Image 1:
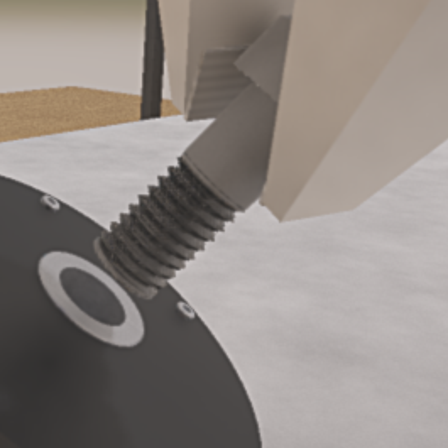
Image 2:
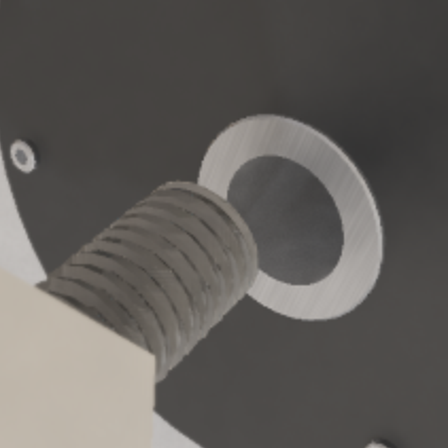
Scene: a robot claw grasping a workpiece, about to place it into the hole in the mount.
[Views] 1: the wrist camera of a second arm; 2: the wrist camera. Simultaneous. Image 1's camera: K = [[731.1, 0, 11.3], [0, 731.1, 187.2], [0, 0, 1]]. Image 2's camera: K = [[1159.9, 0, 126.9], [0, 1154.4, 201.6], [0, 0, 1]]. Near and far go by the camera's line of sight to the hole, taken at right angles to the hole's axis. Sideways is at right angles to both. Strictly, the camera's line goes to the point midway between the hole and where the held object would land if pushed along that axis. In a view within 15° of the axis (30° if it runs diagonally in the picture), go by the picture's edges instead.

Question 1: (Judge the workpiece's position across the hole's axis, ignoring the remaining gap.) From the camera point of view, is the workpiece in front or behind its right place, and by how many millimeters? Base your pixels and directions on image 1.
In front, 5 mm
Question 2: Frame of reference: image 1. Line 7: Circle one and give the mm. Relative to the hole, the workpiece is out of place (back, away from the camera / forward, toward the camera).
Forward, toward the camera, 5 mm
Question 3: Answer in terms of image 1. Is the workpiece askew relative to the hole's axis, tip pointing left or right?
left
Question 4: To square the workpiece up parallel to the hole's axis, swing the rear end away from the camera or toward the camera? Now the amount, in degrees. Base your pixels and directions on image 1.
toward, 7°
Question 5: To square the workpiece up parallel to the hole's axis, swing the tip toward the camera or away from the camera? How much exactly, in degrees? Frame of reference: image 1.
away, 7°
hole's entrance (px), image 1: (92, 295)
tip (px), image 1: (121, 269)
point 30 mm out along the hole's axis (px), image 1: (165, 208)
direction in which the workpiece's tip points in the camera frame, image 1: [-0.64, 0.70, 0.31]
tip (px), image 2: (202, 239)
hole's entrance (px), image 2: (282, 221)
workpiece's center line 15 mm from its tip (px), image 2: (139, 296)
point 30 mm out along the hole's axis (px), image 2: (149, 305)
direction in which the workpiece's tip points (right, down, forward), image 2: [0.60, -0.49, 0.63]
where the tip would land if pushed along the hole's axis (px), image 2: (255, 207)
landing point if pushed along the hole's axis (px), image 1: (91, 305)
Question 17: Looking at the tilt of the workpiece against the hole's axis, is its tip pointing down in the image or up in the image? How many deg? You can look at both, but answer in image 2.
up, 8°
